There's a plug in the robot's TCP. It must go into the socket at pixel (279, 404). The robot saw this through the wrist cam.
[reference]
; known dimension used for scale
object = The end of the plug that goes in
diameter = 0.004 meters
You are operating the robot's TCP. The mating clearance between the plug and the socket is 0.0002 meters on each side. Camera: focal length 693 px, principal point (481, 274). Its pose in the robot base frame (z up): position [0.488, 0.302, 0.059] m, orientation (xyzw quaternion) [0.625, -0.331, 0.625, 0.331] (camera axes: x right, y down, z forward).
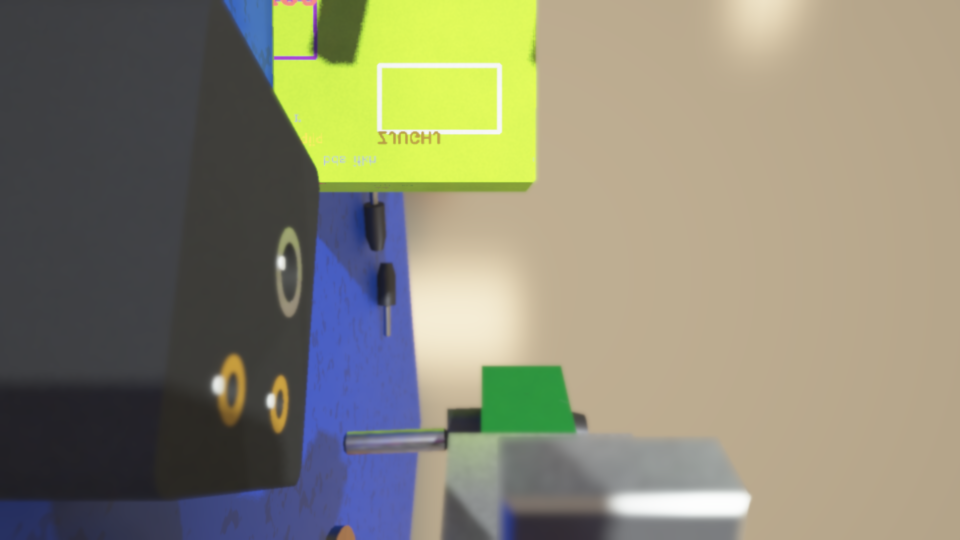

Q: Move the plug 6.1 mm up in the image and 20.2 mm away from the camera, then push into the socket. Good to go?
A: Not yet. That move goes the wrong way. Swing the plug's tail end 2 deg down in the image, pivoting on its tip. Move the plug 6.1 mm up in the image and 20.2 mm towards the camera. Then guide it straight in.

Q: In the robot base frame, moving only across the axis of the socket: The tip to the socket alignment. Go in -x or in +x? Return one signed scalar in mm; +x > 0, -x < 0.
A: -1.8

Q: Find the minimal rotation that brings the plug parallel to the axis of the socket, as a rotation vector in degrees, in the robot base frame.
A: [0, -2, 0]
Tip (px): (344, 443)
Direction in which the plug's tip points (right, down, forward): [-1.00, 0.03, -0.03]
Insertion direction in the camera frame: [-1.00, 0.00, 0.00]
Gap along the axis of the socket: 5.9 mm
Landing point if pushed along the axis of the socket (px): (310, 443)
